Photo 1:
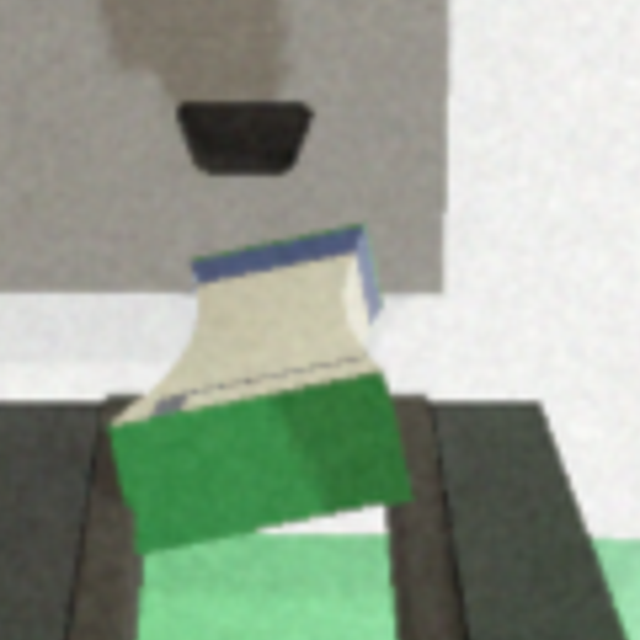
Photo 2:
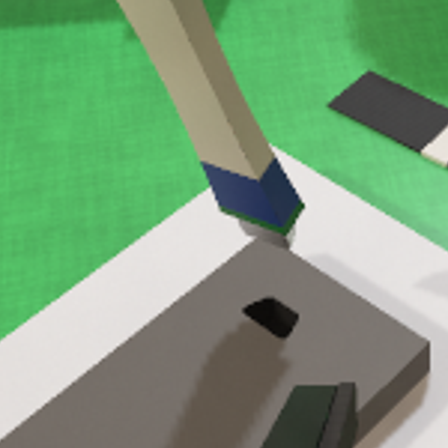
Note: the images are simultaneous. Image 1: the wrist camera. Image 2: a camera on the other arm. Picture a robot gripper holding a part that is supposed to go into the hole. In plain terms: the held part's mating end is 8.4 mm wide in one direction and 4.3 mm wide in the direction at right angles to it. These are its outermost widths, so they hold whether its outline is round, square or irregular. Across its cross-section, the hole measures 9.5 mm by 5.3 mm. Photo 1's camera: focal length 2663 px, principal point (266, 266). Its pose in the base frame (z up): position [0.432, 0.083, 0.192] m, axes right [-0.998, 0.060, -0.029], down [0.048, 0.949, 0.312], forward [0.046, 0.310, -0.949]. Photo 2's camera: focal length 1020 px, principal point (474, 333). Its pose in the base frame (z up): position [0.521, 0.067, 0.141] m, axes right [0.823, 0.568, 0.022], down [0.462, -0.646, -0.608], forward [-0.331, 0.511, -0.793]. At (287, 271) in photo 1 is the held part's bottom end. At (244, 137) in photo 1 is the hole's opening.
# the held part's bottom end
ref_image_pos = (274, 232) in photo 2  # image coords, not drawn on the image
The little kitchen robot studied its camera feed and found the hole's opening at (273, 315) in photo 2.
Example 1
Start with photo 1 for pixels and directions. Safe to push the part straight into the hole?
Not yet. Swing the part's rear end 12° away from the viewer, pivoting on its tip. Turn it 12° clockwise, as seen from its rear end. Move the part 3.8 mm to the left and 5.3 mm toward the viewer. Then slide it straight in.
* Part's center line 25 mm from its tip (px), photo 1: (280, 324)
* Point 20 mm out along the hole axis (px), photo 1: (232, 224)
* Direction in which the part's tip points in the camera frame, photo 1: [0.02, -0.12, 0.99]
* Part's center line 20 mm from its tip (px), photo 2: (232, 147)
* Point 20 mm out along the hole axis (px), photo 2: (254, 226)
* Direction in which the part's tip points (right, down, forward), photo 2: [0.11, 0.47, 0.87]
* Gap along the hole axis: 12.0 mm
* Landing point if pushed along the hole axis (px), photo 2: (284, 283)
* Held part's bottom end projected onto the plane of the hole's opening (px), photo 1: (291, 217)
